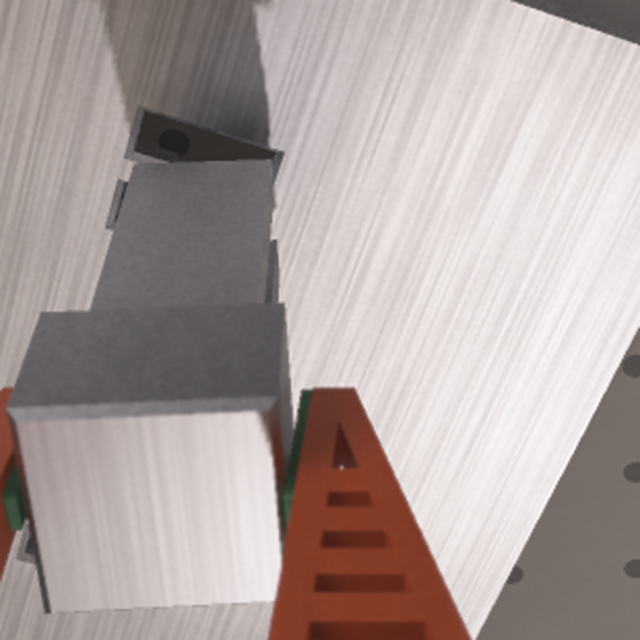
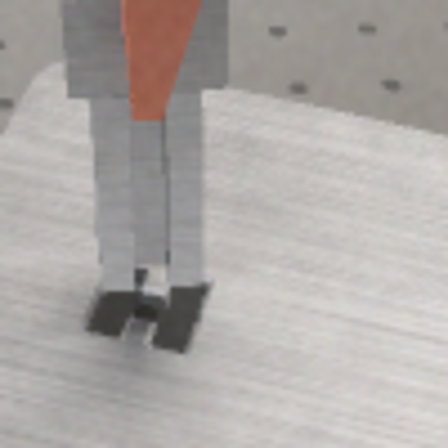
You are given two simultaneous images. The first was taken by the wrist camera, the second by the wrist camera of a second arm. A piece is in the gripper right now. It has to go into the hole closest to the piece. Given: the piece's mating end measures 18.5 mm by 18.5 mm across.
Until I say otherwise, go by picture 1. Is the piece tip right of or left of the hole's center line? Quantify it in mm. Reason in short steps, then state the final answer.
Tip at (208, 222), hole at (193, 190)
Gap along the axis ≈ 8.9 mm
Pushed straight in, it lands at (218, 190)
Its miss has a component of 23.5 px right
Scale that way ≈ 7.08 px/mm
Offset = 23.5 / 7.08 = 3.3 mm
Answer: 3.3 mm right
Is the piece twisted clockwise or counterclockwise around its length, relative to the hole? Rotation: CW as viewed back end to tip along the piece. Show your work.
Across its tip, its midline runs from (141, 224) to (275, 219)
Matched to the hole, that would run from (142, 204) to (273, 240)
So it's rolled about 20° counterclockwise
Answer: counterclockwise
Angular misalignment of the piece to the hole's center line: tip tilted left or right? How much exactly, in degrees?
3° left
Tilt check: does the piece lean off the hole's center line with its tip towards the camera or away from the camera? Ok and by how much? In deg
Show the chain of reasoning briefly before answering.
Tip at (208, 222)
50 mm back along its center line: (171, 431)
If it were straight, that would be at (140, 457)
The difference has a component of 31.0 px towards the camera
At about 7.02 px/mm, that's 31.0 / 7.02 = 4.4 mm
Its back end leans asin(4.4 / 50) = 5° that way, so its tip points away from the camera
Answer: 5° away
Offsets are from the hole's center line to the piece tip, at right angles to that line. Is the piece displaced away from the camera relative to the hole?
No
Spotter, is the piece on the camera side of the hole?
Yes
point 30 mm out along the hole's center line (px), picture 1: (155, 308)
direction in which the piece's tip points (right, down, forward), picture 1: [-0.07, -0.48, 0.87]
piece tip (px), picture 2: (148, 256)
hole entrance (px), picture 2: (148, 303)
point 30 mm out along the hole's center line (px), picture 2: (156, 184)
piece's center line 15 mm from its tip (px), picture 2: (146, 192)
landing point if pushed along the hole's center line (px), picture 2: (146, 289)
